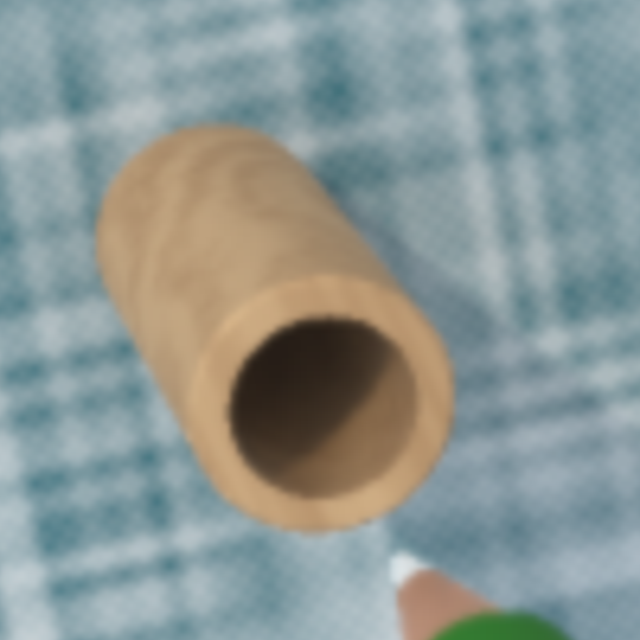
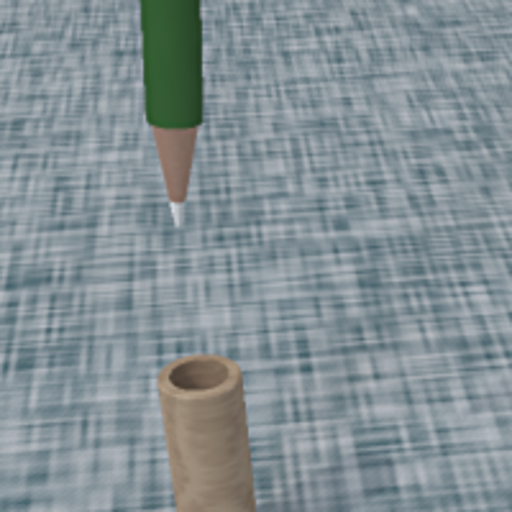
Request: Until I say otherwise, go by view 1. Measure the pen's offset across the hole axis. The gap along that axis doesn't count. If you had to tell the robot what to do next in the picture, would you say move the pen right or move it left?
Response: I'd say move it right.

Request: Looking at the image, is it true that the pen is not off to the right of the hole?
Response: Yes
